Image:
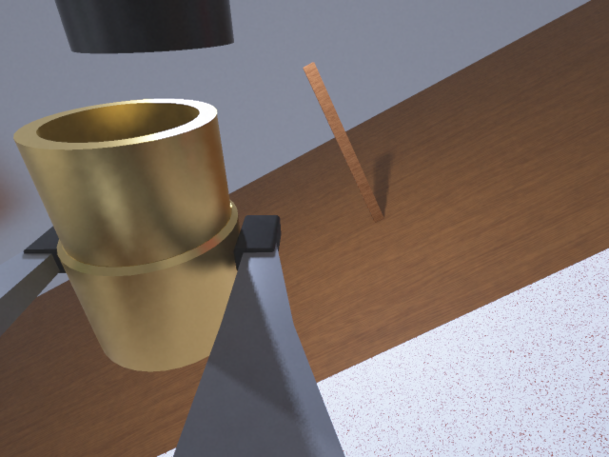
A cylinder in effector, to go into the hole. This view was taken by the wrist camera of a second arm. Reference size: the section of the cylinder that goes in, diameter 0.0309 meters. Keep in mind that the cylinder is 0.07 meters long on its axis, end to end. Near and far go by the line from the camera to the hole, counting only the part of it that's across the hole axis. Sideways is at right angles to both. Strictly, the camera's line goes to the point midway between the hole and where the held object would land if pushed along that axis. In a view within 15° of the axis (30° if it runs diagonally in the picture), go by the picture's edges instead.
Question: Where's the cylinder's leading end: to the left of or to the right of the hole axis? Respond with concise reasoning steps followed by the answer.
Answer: Tip at [157, 45], hole at [123, 118]
Gap along the axis ≈ 13.5 mm
Pushed straight in, it lands at [172, 113]
Its miss has a component of 48.7 px to the right
Scale that way ≈ 4.89 px/mm
Offset = 48.7 / 4.89 = 10.0 mm
Answer: Right
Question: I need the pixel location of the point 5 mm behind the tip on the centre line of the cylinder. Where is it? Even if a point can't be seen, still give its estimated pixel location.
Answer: [151, 16]
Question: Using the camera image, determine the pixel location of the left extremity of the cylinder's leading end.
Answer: [71, 50]
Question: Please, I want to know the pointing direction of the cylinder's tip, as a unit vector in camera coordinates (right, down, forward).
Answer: [0.03, 0.85, 0.52]
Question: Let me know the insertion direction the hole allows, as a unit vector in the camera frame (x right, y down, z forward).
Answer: [0.03, 0.85, 0.52]
